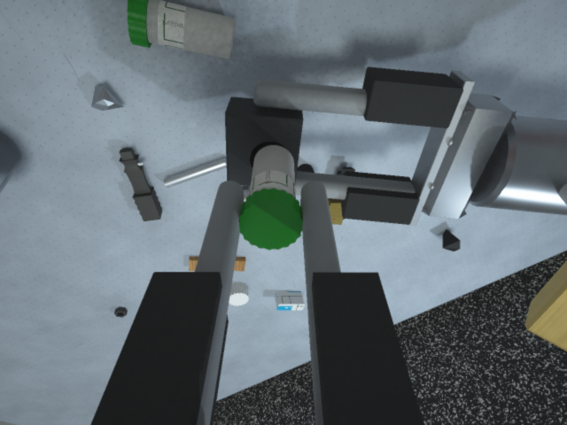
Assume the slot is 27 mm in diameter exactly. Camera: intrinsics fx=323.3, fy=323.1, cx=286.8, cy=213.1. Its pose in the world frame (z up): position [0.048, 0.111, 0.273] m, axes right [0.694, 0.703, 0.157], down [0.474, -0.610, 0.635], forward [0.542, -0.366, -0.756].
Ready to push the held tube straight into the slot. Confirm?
No. Shift the held tube 2.4 mm left and 0.8 mm toward the camera. Then guide it straight in.
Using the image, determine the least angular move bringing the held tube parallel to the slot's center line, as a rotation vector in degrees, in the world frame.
[0, 0, 0]
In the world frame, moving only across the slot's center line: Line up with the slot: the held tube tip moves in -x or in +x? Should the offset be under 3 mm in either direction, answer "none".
none
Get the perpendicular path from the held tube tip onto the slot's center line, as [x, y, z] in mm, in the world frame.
[-2.4, -0.9, -0.4]
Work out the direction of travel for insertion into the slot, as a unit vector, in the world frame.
[0.12, 0.08, -0.99]
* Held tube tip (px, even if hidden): (274, 162)
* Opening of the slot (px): (270, 160)
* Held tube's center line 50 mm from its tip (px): (271, 209)
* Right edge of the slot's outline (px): (290, 161)
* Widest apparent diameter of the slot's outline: 41 px
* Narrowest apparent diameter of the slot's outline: 36 px
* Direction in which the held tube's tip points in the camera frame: [-0.01, -0.62, 0.78]
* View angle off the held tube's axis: 29 deg
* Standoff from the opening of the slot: 1.2 mm
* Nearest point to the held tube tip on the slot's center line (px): (270, 161)
